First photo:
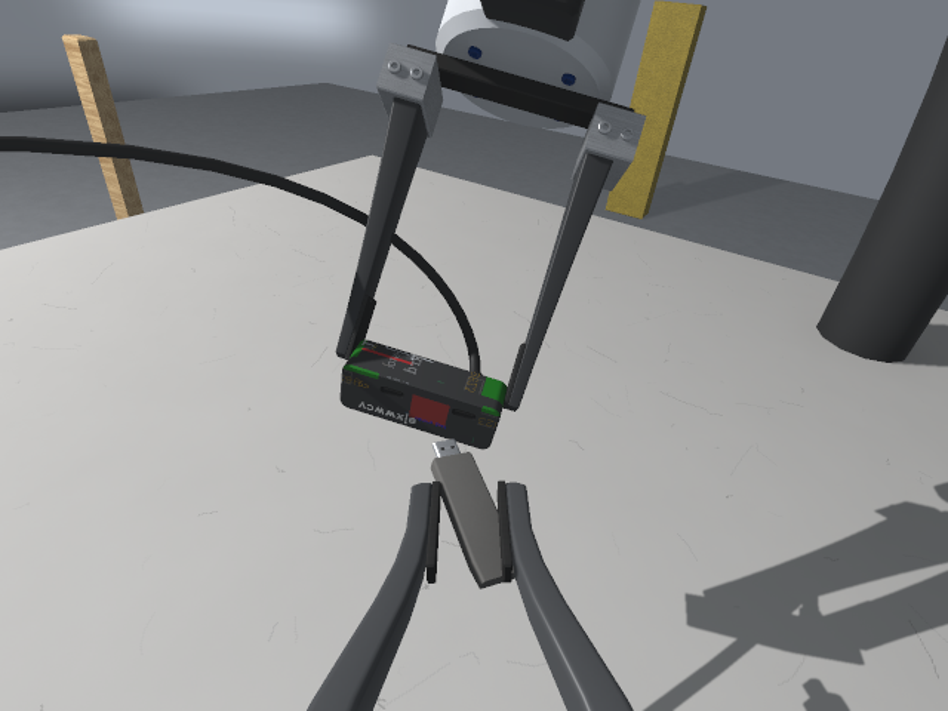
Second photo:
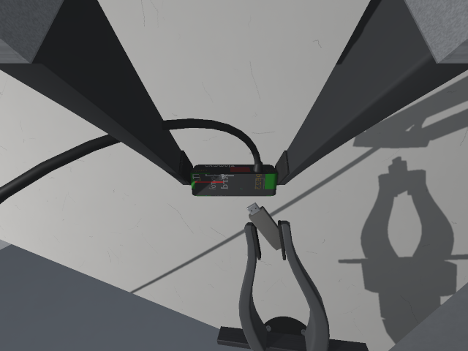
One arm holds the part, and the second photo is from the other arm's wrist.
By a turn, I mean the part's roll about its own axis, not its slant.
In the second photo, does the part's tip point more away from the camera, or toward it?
toward
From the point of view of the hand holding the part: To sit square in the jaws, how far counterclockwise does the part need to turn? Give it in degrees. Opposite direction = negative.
14
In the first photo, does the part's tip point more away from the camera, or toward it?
away
